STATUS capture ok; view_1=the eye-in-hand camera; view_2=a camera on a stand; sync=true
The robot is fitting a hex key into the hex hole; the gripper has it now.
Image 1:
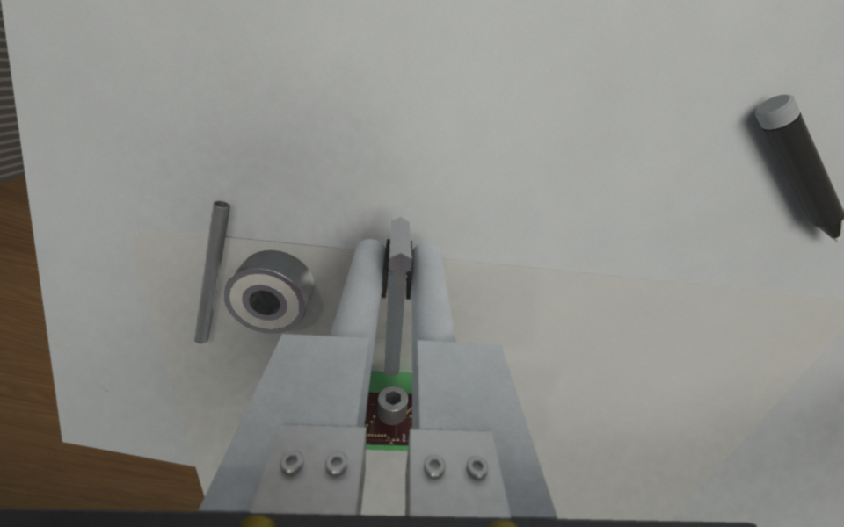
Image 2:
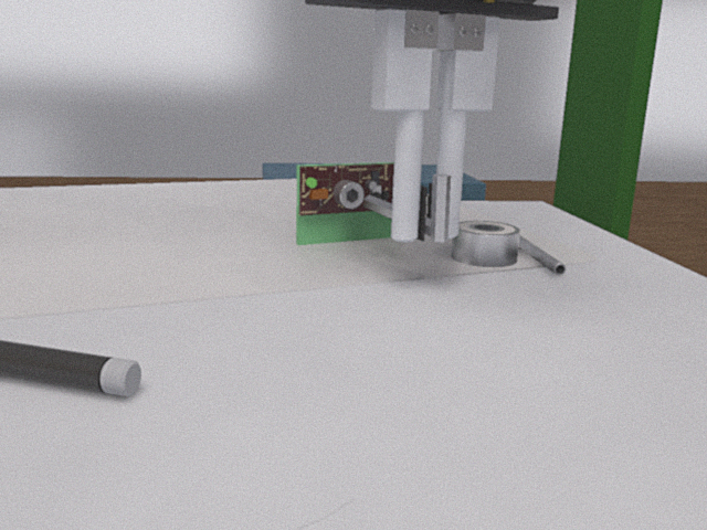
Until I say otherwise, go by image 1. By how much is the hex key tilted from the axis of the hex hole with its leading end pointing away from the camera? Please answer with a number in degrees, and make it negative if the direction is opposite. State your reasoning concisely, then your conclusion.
Leading end at (391, 371)
50 mm back along its center line: (396, 290)
If it were straight, that would be at (396, 290)
The difference has a component of 0.0 px toward the camera
At about 1.25 px/mm, that's 0.0 / 1.25 = 0.0 mm
Its tail end leans asin(0.0 / 50) = 0° that way
=> 0
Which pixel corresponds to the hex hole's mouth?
(393, 397)
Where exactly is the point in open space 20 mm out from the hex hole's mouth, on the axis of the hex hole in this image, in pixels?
(394, 371)
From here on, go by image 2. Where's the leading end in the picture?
(368, 202)
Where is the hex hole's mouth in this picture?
(352, 195)
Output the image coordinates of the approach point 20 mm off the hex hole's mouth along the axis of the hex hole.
(366, 201)
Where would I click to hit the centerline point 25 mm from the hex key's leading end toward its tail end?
(388, 210)
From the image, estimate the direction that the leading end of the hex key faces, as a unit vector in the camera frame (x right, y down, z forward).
[-0.42, -0.26, 0.87]
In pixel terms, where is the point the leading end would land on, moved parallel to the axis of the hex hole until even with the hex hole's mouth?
(354, 196)
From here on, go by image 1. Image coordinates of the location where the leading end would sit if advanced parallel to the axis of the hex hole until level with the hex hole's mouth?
(390, 397)
